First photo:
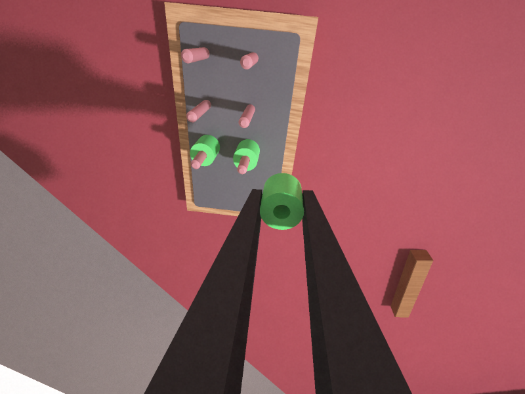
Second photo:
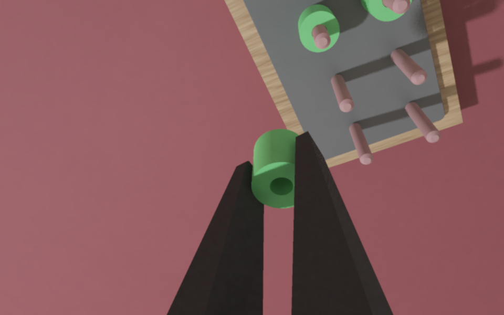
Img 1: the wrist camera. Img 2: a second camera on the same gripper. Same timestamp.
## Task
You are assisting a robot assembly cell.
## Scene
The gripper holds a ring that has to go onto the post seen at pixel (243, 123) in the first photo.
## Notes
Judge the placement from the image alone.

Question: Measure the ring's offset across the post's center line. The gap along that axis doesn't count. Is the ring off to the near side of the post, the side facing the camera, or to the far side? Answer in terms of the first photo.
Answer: far
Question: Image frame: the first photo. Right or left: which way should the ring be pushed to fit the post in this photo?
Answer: It should be pushed to the left.
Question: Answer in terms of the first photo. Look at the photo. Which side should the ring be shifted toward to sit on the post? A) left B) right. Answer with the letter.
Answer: A
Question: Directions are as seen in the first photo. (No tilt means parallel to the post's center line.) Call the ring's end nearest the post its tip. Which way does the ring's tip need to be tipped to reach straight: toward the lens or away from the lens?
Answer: Toward the lens, by 3°.
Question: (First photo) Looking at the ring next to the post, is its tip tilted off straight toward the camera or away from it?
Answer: Its tip is tilted off away from the camera.
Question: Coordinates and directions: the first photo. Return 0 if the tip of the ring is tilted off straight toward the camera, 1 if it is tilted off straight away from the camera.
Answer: 1
